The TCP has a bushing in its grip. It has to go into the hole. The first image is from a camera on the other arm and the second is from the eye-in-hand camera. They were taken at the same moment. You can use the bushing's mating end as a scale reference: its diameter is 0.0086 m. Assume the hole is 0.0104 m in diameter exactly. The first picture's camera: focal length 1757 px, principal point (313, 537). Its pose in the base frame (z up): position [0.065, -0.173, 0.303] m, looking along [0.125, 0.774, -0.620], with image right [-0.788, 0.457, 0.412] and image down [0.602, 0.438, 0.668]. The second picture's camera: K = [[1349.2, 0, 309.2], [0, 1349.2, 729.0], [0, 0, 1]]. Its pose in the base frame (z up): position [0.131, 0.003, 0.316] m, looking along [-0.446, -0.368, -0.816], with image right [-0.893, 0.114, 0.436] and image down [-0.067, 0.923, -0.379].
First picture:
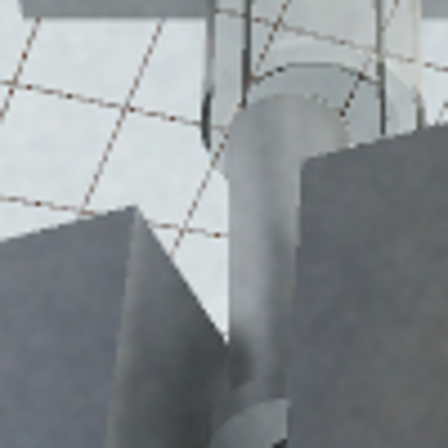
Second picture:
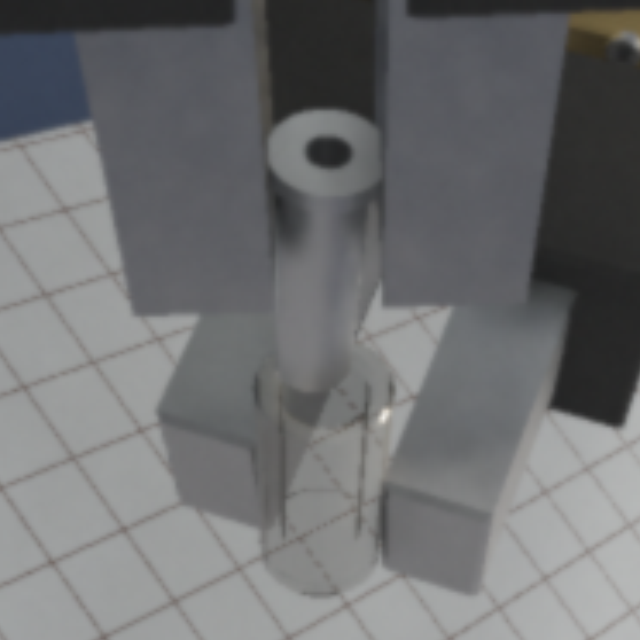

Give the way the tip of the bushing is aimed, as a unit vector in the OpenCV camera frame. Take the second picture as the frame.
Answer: [-0.05, 0.45, 0.89]

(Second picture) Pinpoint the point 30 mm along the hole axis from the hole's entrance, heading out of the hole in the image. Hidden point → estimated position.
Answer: (330, 168)

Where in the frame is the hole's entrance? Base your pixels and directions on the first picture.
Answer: (313, 131)

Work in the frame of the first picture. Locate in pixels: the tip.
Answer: (288, 142)

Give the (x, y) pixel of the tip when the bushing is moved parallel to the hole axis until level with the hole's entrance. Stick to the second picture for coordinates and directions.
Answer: (313, 375)

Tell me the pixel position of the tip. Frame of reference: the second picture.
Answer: (313, 362)

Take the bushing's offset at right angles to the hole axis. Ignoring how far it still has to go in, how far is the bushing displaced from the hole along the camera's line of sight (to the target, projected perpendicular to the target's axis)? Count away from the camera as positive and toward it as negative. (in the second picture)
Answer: +1.4 mm

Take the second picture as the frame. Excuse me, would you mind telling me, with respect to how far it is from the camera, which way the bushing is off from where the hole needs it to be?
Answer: Too far from the camera

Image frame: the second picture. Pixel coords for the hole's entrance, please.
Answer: (324, 385)

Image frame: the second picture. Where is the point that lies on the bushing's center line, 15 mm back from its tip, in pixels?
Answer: (320, 261)

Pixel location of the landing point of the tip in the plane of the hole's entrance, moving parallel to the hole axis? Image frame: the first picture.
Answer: (289, 121)

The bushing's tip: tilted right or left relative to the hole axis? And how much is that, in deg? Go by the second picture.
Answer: 2° left
